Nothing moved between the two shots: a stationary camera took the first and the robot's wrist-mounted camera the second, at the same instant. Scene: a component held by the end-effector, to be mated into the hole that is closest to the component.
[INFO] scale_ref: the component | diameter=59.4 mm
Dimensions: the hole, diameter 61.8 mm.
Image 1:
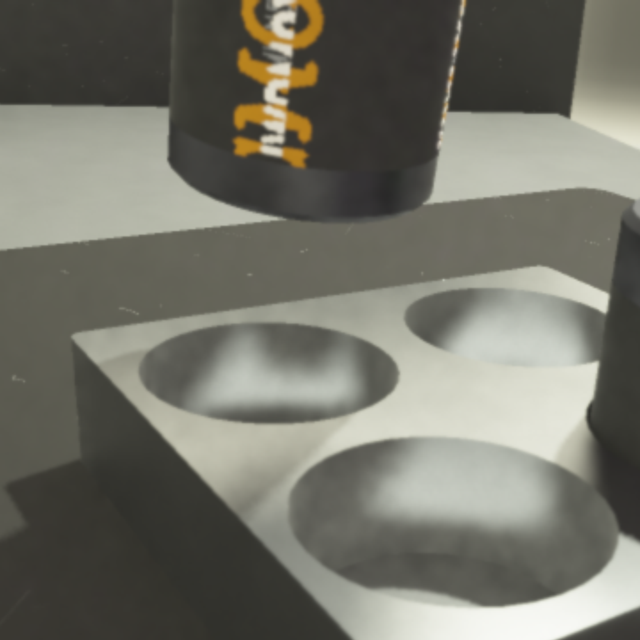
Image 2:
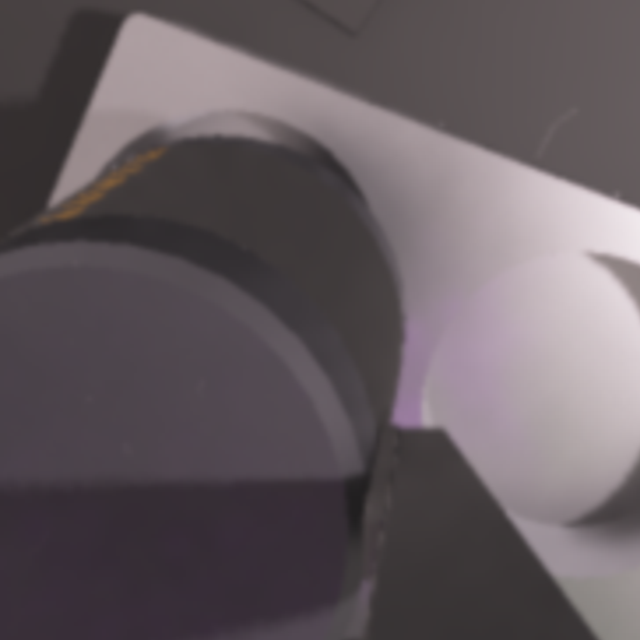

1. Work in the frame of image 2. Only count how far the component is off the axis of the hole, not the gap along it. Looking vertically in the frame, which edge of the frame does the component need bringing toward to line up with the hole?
The top edge
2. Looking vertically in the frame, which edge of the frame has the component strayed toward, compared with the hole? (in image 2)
The bottom edge
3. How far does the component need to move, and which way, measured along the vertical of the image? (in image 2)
1.4 mm toward the top
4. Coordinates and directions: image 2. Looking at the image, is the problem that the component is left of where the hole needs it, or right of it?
It's right of it.
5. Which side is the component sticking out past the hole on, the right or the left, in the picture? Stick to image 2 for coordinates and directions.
right
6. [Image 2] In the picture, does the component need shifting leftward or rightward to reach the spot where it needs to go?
It needs shifting leftward.
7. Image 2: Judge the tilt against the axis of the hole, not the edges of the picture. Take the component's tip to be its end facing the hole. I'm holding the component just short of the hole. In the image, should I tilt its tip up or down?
Down
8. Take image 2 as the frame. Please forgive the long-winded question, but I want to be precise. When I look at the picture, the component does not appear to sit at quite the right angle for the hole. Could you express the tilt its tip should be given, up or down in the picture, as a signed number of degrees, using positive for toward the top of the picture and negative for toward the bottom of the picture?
-6.6°
